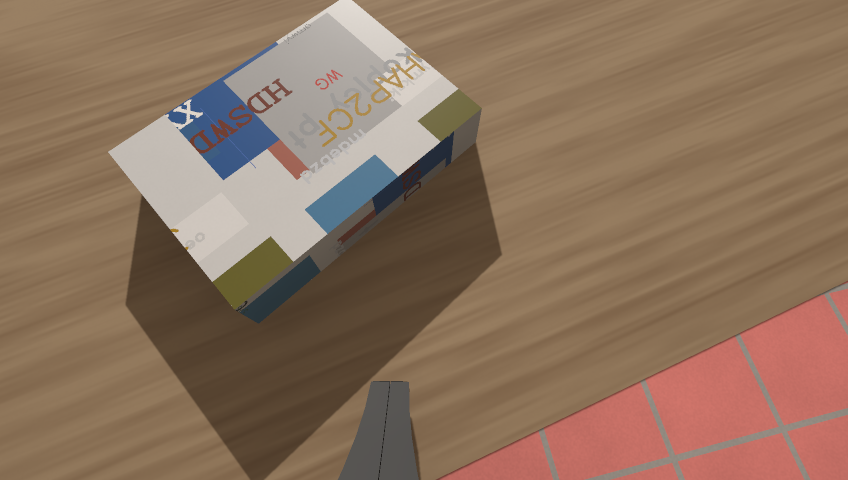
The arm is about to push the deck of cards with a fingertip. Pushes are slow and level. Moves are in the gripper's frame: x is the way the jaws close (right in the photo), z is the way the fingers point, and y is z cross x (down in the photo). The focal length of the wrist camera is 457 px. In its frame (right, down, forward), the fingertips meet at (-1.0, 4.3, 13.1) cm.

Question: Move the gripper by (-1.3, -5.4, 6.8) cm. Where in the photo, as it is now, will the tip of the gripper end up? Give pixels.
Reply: (363, 133)

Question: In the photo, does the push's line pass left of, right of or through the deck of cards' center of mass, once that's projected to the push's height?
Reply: Right of it

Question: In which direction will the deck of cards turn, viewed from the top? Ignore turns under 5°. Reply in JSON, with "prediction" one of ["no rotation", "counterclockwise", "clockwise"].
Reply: {"prediction": "counterclockwise"}
